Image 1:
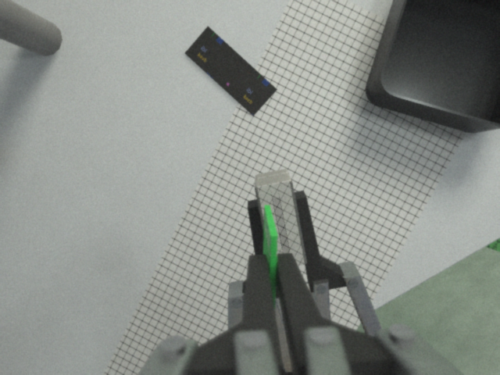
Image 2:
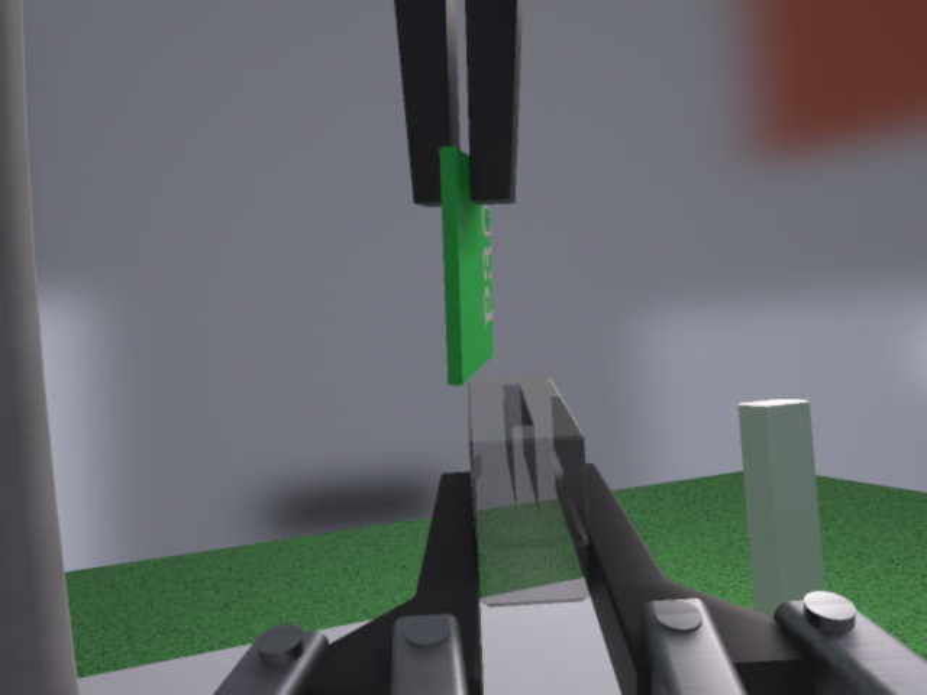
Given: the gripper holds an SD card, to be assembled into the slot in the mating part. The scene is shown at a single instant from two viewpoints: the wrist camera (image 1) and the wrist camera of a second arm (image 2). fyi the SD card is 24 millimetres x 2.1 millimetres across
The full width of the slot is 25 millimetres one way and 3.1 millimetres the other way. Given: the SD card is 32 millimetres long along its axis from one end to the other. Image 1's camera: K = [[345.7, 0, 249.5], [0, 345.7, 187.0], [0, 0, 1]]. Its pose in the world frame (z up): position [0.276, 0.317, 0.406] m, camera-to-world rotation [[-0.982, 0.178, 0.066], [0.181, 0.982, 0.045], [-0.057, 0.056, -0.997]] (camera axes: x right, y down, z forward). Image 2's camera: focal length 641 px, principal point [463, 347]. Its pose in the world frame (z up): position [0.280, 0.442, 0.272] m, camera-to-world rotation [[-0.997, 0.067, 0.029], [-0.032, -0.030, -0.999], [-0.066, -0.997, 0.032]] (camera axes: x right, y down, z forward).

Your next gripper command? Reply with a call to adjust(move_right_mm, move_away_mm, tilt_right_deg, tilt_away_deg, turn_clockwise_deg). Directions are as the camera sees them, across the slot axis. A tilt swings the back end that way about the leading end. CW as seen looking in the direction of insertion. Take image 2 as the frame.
adjust(6.4, -0.1, -2, -1, -12)
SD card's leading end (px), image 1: [266, 234]
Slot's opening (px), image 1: [281, 227]
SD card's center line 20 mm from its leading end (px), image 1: [270, 256]
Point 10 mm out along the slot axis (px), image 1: [283, 236]
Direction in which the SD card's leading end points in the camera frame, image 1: [-0.02, -0.23, 0.97]
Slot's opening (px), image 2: [516, 403]
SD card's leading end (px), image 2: [473, 369]
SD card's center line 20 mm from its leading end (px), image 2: [469, 239]
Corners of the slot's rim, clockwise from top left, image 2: [502, 385], [519, 384], [534, 425], [511, 426]
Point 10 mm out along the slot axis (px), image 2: [512, 340]
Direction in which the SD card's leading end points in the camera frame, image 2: [0.03, 0.99, 0.15]
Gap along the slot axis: 5.8 mm
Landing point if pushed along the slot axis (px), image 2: [475, 405]
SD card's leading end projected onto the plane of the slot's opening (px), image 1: [265, 229]
